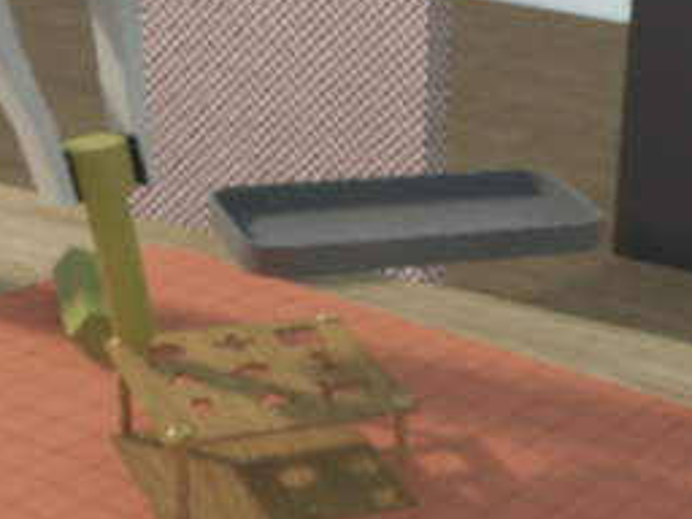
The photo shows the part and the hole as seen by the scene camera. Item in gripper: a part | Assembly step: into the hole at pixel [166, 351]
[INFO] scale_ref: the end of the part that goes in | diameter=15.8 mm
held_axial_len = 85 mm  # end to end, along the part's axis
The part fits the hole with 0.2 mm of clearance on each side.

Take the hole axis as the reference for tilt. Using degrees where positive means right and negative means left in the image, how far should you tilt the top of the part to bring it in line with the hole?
9°
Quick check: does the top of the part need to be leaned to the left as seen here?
No.
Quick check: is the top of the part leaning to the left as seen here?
Yes.
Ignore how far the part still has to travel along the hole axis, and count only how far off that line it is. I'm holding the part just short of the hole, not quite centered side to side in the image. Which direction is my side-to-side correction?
Rightward.
